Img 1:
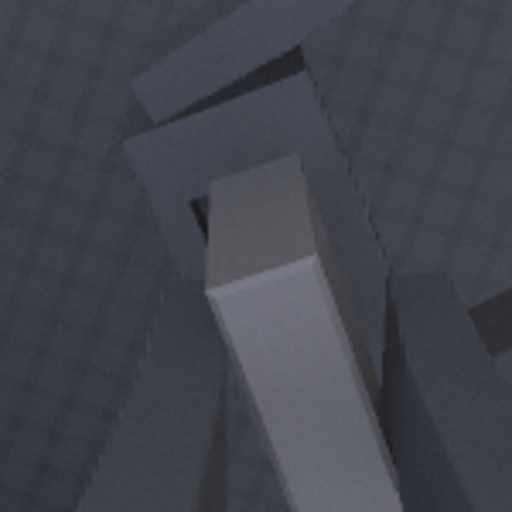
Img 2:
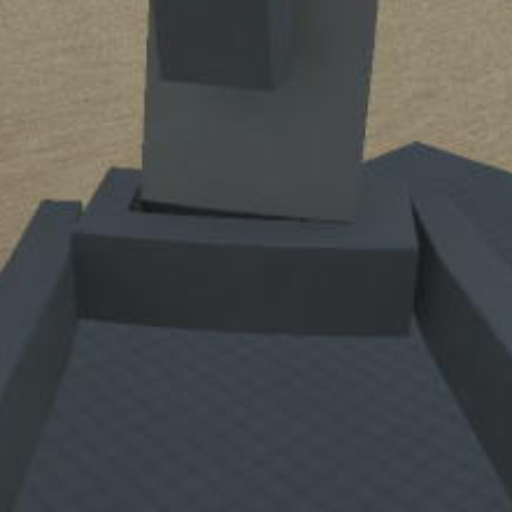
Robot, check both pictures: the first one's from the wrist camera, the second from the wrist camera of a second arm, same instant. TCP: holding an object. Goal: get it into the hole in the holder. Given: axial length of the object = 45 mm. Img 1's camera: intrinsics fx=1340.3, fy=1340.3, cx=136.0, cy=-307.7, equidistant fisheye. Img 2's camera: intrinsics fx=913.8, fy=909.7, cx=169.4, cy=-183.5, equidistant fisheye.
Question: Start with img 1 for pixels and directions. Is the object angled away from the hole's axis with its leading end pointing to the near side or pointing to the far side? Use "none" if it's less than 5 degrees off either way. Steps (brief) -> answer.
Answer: If it were straight, the object would be seen about 24° from end-on
It's seen about 21° from end-on
Its rear end leans 24 - 21 = 3° to the near side, so its leading end points to the far side
=> none
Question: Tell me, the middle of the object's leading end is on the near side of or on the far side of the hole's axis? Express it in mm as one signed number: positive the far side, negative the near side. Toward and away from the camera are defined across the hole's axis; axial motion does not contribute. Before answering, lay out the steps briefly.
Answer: Img 1: leading end at (294,276), hole at (281,292)
Img 2: leading end at (250,201), hole at (238,200)
Let g be the gap along the axis, d the offset away from img 1's camera, and s the offset to the right in img 1
s ≈ 2.1 mm
In img 1 it looks -2.1 mm out along the axis: 0.41 g + 0.91 d - 0.01 s = -2.1
In img 2 it looks 0.0 mm out along the axis: 0.9 g + 0.13 d - 0.41 s = 0.0
Solving: g = 1.4 mm, d = -2.9 mm
=> -2.9
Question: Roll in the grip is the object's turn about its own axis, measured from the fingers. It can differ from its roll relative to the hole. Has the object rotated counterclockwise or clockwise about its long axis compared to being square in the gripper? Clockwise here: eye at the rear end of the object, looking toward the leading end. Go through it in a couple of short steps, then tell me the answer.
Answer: Across its leading end, its midline runs from (257,288) to (331,264)
Square in the fingers, that would run from (255,277) to (333,275)
So it's rolled about 19° counterclockwise
=> counterclockwise
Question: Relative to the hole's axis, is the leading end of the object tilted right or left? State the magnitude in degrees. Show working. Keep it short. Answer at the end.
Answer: Leading end at (294,276)
30 mm back along its center line: (305,358)
If it were straight, that would be at (309,369)
The difference has a component of 2.3 px left
At about 8.17 px/mm, that's 2.3 / 8.17 = 0.3 mm
Its rear end leans asin(0.3 / 30) = 1° that way, so its leading end points right
=> 1 degree right
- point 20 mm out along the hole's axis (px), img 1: (289,352)
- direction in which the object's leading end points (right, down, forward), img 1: [0.07, 0.08, 0.99]
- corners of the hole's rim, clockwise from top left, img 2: (142,179), (344,187), (345,221), (126,211)
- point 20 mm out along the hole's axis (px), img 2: (240,96)
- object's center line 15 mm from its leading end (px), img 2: (257,122)
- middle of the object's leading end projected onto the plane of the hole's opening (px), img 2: (250,208)
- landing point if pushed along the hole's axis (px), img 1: (293,272)
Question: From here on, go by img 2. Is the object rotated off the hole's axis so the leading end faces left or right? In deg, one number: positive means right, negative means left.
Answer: -3
